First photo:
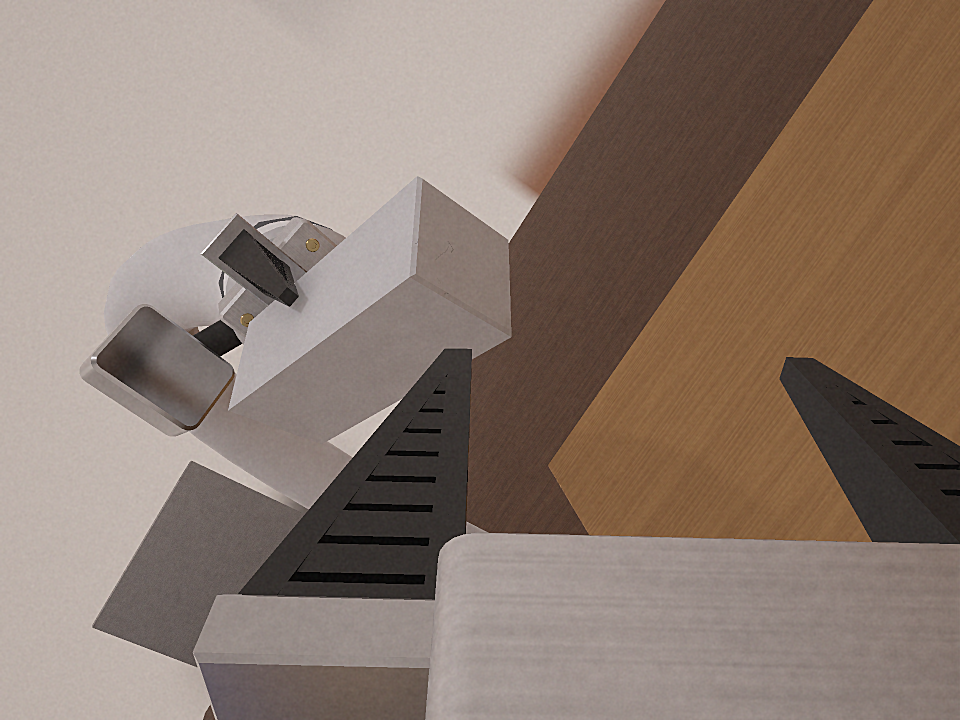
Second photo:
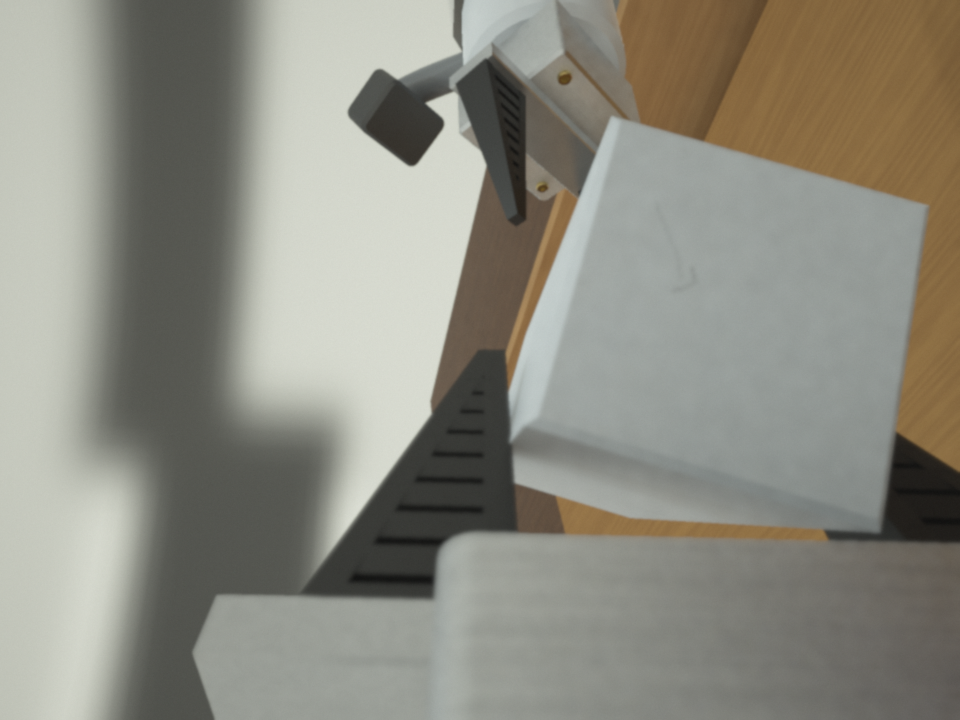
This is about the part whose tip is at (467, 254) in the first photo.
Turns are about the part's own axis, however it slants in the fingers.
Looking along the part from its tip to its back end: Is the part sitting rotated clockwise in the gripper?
no
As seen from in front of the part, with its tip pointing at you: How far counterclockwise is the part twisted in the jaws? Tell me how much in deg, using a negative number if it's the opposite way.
15
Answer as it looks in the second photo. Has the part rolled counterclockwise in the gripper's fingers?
no
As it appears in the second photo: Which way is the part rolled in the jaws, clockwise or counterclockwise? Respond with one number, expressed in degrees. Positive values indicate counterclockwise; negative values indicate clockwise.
-15
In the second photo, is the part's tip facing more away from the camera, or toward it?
away
